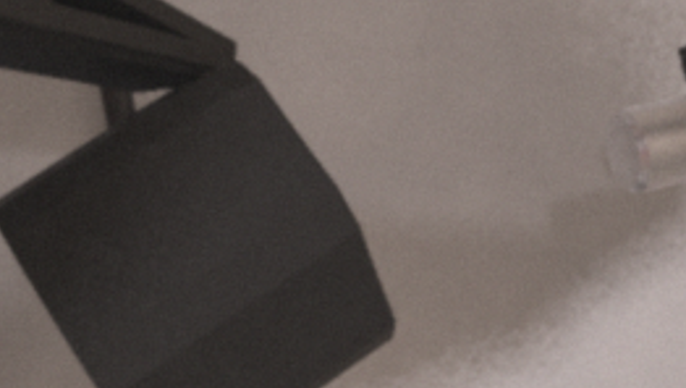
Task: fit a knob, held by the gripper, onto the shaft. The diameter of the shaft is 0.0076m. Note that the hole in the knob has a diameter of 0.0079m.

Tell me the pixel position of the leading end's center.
(300,197)
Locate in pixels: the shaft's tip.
(622,152)
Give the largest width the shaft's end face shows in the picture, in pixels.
72
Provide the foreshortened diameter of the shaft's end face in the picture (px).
32
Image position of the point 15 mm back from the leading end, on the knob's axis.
(149,297)
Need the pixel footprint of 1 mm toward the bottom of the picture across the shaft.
11.4
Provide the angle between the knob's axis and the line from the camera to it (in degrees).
78
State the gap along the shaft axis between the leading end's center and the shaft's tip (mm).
27.9
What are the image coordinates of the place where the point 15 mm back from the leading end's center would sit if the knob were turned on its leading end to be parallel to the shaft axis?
(125,241)
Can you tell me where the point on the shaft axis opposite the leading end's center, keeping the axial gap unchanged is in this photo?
(316,225)
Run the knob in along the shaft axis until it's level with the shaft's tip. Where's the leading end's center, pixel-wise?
(597,129)
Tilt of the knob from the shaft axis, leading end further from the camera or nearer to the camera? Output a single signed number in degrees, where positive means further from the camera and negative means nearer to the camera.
+1
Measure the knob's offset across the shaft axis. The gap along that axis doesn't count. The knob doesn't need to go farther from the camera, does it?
No, it doesn't.
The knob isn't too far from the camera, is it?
Yes, it is.
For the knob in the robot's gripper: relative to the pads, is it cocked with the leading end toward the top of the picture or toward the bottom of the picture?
up
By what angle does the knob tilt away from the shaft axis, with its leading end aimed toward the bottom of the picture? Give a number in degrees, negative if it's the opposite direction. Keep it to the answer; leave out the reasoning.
-19
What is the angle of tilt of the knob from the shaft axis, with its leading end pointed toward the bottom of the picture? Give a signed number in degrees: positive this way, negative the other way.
-19
